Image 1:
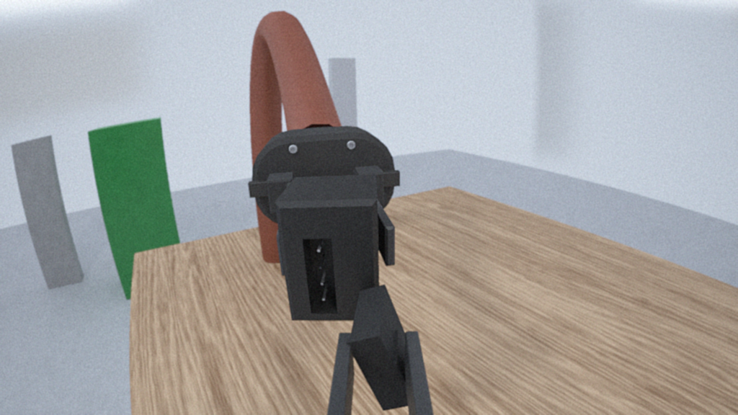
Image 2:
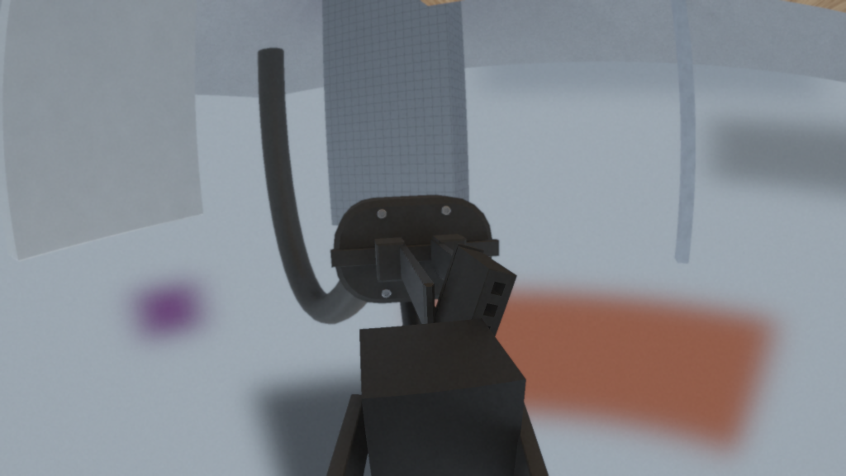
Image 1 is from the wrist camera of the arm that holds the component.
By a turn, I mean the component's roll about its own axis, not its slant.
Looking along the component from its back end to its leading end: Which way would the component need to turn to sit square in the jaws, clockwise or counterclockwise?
Clockwise

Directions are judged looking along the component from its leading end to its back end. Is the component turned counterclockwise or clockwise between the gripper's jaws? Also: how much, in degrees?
Clockwise, 19°

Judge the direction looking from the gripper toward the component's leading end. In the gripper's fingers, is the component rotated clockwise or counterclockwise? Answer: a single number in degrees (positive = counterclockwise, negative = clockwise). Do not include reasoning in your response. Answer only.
19

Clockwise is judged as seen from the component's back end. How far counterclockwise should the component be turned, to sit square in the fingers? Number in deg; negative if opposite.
-19
